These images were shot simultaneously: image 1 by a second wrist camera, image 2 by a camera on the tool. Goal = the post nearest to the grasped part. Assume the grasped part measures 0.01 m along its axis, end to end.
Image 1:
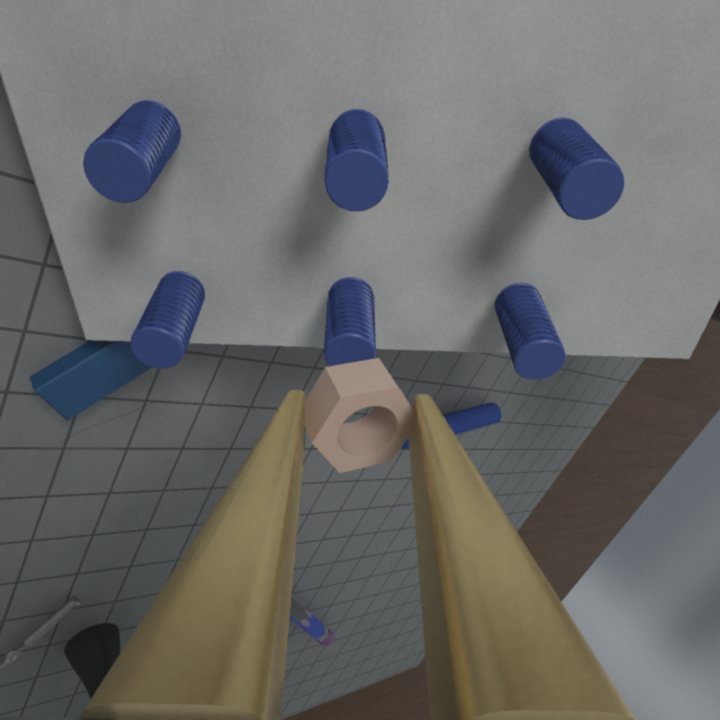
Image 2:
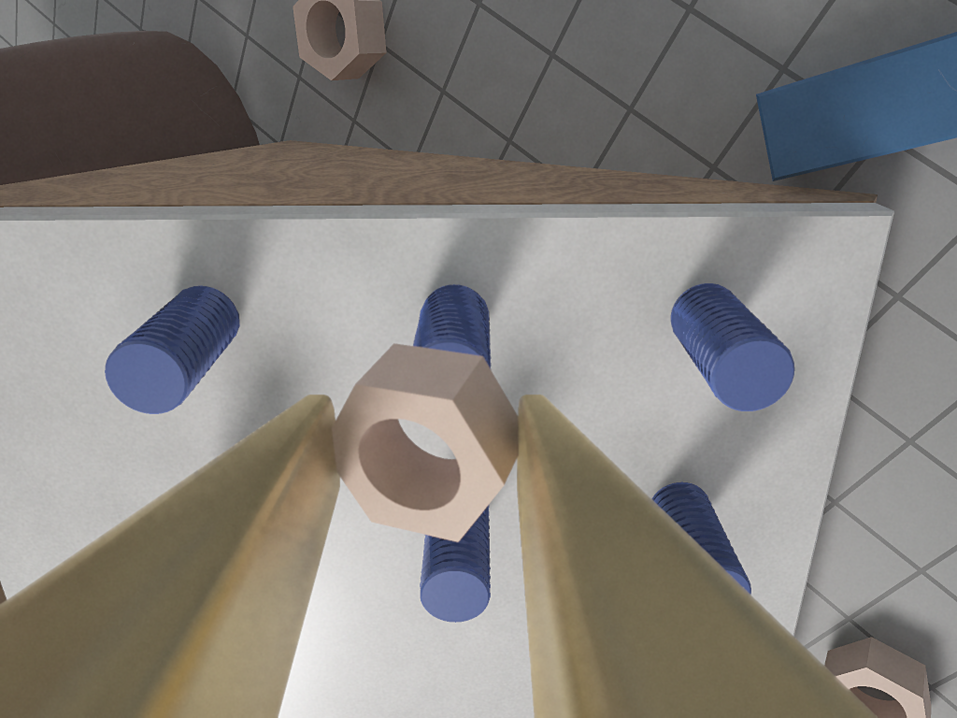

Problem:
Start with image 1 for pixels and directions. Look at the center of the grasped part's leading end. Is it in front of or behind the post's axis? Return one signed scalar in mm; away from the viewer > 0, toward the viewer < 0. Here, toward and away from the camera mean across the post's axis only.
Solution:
1
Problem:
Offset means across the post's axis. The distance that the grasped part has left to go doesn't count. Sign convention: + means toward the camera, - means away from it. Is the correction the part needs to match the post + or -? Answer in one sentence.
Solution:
The correction is +.
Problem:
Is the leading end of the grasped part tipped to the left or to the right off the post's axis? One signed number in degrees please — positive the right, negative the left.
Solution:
-18.8
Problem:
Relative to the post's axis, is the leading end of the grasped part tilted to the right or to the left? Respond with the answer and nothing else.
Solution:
left
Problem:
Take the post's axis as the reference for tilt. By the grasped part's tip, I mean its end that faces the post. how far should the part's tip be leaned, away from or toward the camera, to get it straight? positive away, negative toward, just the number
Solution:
-4.2°
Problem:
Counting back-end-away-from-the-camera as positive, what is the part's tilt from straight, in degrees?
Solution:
-4.2 degrees
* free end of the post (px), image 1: (349, 355)
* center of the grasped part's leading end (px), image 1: (351, 399)
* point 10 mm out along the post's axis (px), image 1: (349, 385)
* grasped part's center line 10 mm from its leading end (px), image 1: (367, 430)
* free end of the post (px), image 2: (449, 378)
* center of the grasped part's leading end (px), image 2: (442, 417)
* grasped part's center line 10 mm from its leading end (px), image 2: (409, 464)
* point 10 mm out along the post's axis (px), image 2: (446, 412)
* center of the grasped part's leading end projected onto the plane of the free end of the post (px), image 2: (446, 371)
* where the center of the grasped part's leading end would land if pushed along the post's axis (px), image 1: (351, 359)
